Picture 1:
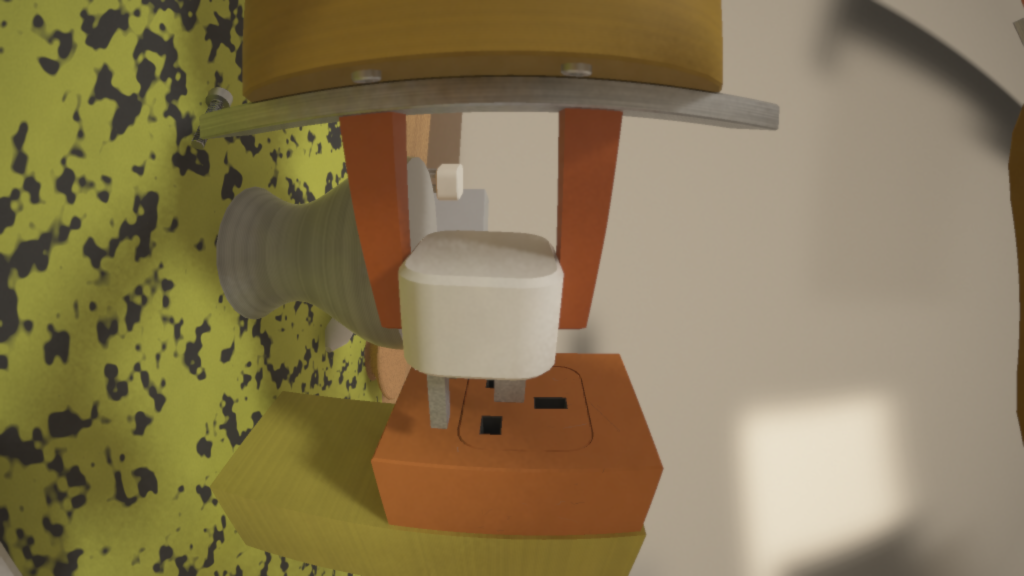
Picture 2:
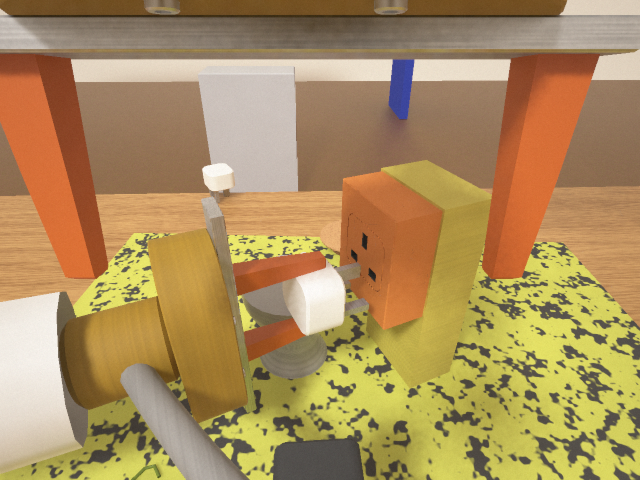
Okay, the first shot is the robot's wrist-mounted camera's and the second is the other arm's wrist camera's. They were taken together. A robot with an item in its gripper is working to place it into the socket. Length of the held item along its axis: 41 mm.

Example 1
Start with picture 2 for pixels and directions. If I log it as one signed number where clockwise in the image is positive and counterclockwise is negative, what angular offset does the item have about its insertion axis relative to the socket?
-1.6°
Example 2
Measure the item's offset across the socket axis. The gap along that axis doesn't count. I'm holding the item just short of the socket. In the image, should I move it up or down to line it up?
up
